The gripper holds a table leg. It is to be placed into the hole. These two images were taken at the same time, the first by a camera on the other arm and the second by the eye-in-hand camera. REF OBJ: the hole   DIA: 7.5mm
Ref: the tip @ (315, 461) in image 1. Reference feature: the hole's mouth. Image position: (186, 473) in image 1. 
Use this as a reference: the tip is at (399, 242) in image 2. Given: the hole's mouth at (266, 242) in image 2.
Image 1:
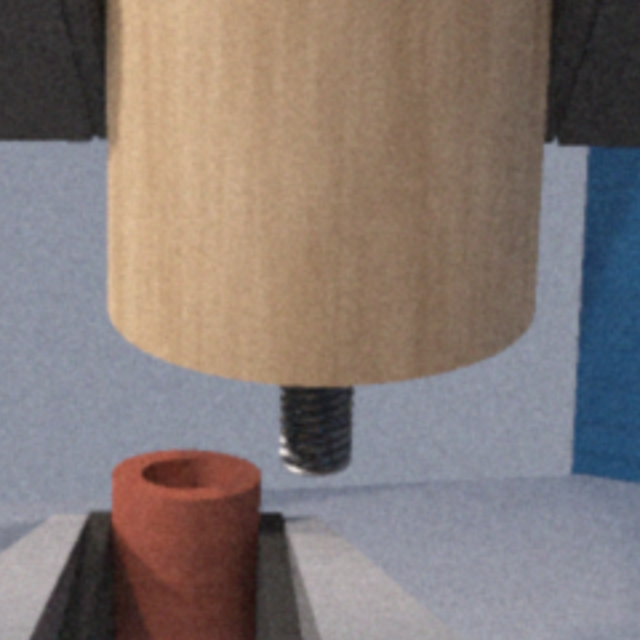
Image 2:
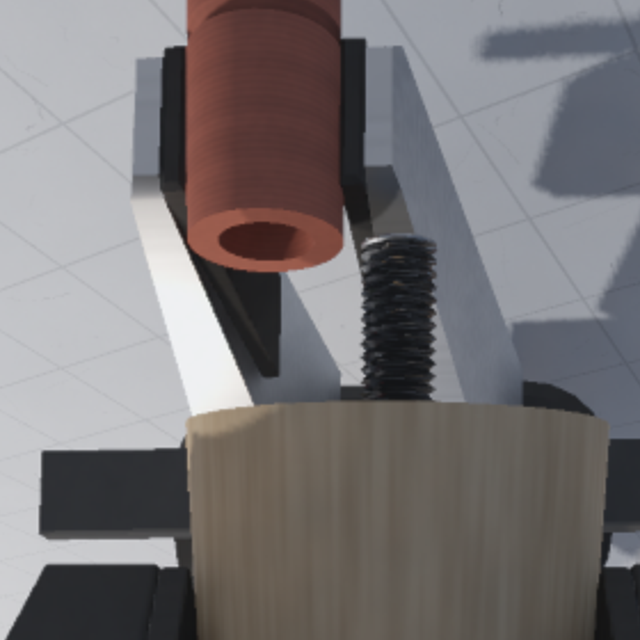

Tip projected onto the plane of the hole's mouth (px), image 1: (315, 471)
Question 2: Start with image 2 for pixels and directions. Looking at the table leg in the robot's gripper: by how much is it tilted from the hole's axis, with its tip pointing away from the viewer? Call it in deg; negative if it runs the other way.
-8.0
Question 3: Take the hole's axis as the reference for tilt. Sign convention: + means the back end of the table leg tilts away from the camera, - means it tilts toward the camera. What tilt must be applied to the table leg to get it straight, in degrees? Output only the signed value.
-8.0
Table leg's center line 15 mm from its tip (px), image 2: (397, 441)
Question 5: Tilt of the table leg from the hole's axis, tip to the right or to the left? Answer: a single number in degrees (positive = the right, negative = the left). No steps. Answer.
+0.7
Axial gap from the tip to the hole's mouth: 1 mm
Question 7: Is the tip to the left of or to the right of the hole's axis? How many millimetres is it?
10 mm right
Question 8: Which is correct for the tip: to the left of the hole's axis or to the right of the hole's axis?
Right
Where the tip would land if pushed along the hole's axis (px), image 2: (399, 232)
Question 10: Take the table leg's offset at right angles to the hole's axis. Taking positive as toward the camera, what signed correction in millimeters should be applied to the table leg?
-2 mm
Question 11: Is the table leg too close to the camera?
Yes.
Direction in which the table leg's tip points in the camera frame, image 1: [0.02, 0.86, 0.52]
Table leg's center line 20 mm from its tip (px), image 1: (321, 222)
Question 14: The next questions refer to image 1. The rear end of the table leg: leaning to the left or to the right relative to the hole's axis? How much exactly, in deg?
1.5° left
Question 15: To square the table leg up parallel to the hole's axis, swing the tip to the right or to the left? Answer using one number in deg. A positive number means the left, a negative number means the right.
+1.5
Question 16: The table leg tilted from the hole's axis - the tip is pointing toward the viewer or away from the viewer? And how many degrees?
7.9° away
